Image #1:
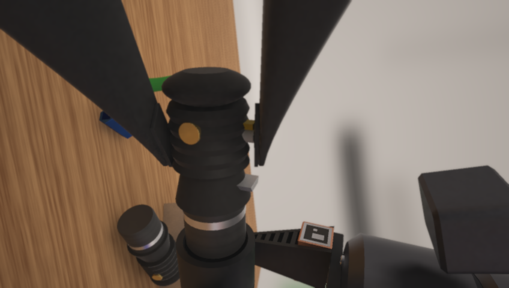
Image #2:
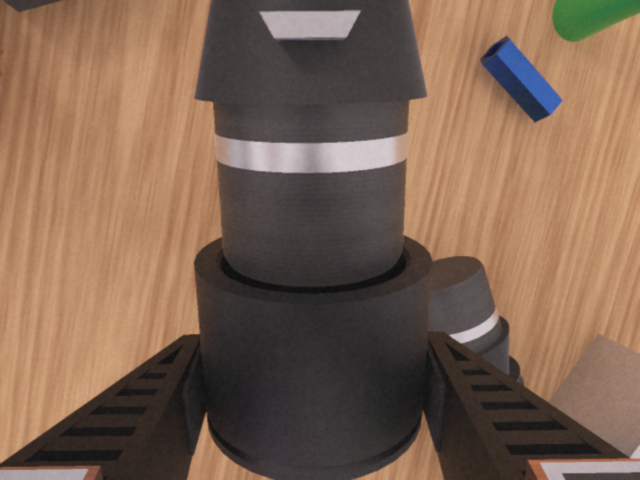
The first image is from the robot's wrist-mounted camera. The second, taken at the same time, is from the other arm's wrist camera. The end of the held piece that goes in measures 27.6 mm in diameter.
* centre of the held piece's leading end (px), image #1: x=216, y=238
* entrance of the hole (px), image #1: x=215, y=238
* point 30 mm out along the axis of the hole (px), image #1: x=212, y=181
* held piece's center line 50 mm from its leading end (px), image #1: x=210, y=137
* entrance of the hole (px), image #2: x=313, y=254
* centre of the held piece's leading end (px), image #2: x=313, y=253
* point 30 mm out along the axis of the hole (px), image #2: x=311, y=50
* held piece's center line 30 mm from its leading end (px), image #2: x=310, y=49
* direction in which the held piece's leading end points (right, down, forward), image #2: [0.01, 0.95, 0.31]
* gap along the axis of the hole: 0.2 mm
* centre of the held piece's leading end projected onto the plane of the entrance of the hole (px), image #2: x=313, y=254
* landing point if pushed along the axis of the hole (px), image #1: x=216, y=238

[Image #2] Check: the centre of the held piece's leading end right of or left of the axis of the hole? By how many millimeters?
0.0 mm

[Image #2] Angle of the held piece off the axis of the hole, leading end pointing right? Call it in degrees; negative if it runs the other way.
+0.2
